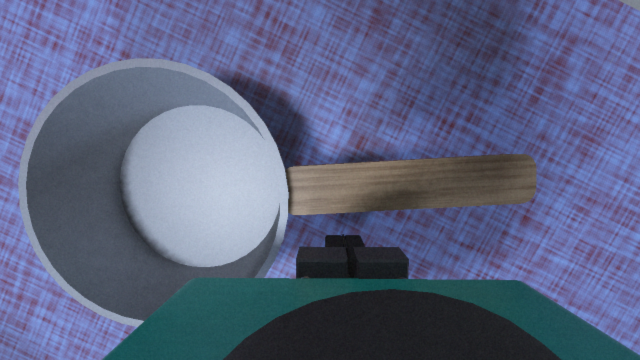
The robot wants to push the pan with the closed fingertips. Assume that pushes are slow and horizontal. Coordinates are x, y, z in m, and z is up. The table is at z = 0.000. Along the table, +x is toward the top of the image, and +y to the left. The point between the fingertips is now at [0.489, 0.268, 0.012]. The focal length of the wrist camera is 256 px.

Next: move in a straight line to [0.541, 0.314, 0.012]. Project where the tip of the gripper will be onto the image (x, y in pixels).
[261, 163]

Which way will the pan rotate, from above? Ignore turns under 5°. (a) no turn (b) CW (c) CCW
c

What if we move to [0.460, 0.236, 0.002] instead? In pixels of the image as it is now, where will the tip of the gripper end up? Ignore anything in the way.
[392, 292]

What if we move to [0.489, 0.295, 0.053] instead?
[285, 288]

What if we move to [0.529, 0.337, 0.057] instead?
[175, 195]

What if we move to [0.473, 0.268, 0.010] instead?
[342, 276]
